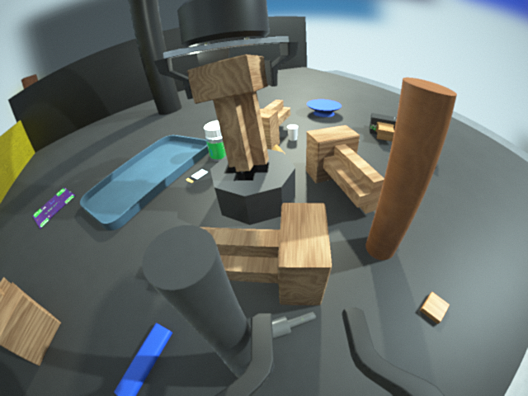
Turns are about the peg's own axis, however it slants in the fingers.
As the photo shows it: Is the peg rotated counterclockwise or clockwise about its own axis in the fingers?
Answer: Clockwise
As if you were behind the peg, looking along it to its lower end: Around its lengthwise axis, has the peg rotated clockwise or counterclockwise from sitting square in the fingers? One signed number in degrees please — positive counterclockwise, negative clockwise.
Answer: -26
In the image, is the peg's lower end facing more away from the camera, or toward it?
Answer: Away
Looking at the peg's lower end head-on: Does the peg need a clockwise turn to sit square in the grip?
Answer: Yes
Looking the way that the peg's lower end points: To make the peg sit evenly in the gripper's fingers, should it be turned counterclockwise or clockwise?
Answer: Counterclockwise
